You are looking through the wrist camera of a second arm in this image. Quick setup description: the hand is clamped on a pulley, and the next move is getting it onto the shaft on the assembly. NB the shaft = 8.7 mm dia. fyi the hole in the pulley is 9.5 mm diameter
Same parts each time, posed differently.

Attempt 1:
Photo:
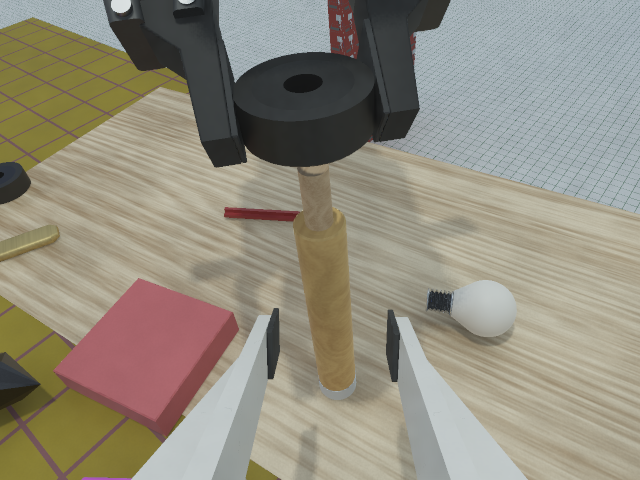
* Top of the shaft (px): (312, 166)
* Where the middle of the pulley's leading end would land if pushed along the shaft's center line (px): (312, 166)

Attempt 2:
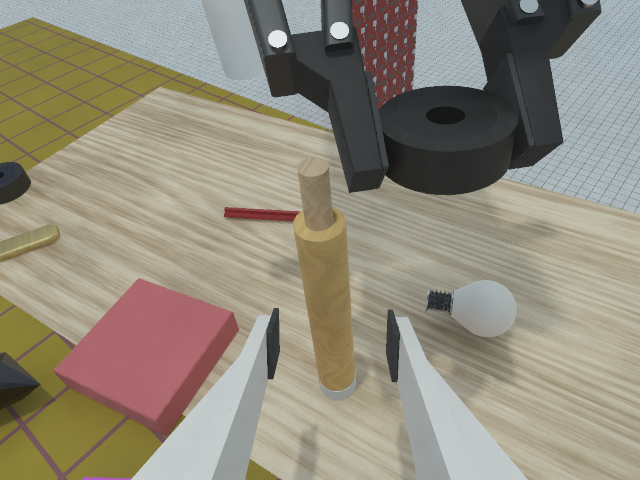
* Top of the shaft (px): (312, 166)
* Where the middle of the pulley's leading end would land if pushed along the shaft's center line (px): (441, 162)

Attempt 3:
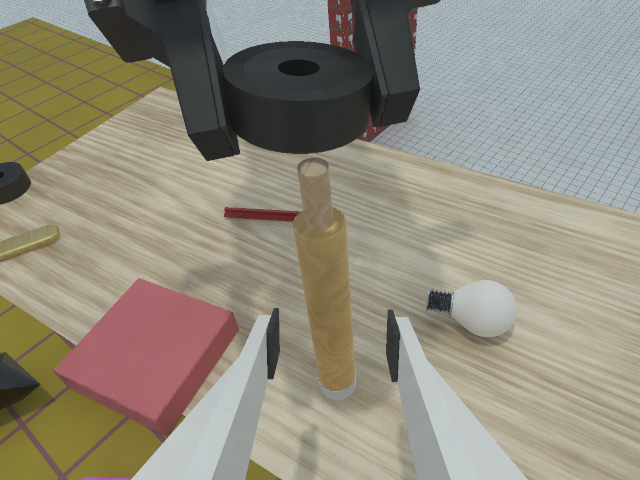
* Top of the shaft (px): (312, 166)
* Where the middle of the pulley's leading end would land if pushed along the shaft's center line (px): (306, 175)

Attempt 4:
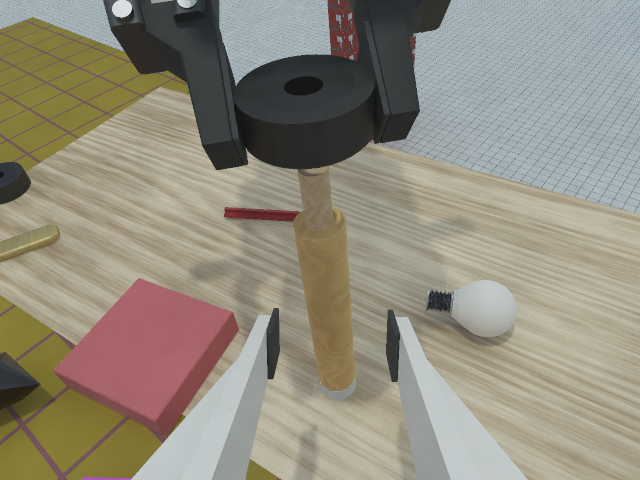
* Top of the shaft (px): (312, 166)
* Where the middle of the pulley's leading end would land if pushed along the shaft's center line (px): (312, 166)
